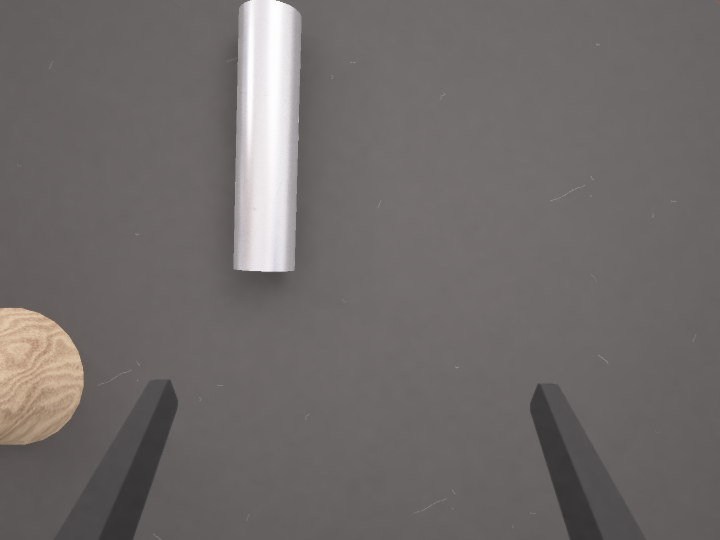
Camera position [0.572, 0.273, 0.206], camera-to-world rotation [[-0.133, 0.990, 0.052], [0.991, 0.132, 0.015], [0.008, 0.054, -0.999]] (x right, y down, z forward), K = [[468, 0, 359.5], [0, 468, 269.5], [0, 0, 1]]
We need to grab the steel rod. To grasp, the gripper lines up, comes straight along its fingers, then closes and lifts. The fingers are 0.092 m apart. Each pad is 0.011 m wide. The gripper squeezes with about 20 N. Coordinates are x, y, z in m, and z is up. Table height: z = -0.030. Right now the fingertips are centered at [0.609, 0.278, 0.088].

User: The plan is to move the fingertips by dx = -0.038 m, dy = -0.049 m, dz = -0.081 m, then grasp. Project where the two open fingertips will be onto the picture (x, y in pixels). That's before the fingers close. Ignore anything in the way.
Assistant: [144, 227] and [361, 230]

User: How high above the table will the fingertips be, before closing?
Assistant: 0.037 m

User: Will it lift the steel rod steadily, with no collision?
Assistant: No.

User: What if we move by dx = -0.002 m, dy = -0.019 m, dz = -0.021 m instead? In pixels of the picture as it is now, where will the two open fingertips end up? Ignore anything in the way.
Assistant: [139, 354] and [446, 357]

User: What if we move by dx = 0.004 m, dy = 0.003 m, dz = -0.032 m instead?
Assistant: [220, 373] and [503, 376]

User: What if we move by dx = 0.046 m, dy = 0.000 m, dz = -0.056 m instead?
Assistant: [218, 461] and [460, 463]

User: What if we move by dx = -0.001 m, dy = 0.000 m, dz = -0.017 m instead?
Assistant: [197, 367] and [513, 371]
